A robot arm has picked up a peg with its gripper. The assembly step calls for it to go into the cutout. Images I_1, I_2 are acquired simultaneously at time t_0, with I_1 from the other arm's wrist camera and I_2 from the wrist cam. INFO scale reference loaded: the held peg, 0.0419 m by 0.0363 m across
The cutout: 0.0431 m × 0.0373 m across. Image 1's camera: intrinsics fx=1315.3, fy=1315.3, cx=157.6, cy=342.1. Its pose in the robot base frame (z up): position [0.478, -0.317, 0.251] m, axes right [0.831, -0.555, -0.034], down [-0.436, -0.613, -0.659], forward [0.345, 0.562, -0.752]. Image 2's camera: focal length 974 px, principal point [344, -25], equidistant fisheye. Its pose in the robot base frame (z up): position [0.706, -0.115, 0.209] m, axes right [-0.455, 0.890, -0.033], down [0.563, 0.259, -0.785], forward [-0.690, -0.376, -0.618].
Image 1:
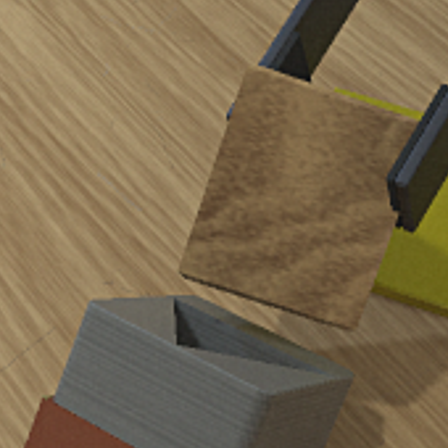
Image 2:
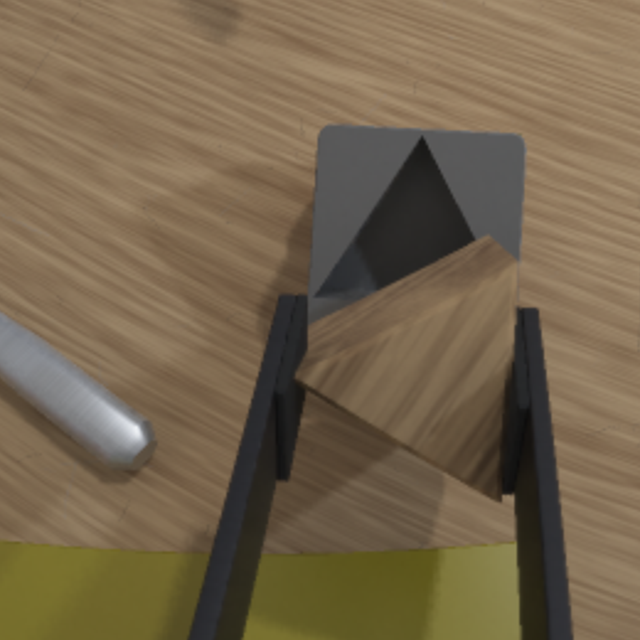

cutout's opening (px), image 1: [228, 338]
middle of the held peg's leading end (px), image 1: [259, 296]
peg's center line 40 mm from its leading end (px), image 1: [318, 128]
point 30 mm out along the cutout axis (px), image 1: [278, 210]
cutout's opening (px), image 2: [415, 248]
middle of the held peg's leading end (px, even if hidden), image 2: [424, 329]
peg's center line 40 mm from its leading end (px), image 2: [434, 374]
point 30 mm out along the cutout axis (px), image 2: [411, 260]
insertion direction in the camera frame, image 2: [0.10, 0.20, 0.97]
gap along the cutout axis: 8.2 mm
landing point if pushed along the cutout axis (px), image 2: [425, 323]
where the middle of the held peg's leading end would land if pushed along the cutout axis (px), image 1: [246, 329]

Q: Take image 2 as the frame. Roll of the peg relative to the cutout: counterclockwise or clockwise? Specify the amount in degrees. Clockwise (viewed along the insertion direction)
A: clockwise, 29 degrees

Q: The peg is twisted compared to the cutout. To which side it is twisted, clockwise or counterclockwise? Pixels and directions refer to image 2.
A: Clockwise

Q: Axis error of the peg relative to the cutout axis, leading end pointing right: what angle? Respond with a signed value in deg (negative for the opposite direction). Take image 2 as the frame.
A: -3

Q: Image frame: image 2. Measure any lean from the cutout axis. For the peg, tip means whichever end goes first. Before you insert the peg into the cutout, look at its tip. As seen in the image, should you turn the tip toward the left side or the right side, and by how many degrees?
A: The right side, 3 degrees

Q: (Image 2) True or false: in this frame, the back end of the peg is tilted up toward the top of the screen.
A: False

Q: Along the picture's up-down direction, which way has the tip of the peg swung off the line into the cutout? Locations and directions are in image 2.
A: Upward

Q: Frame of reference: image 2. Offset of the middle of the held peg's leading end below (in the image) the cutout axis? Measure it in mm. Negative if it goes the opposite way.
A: 16.8
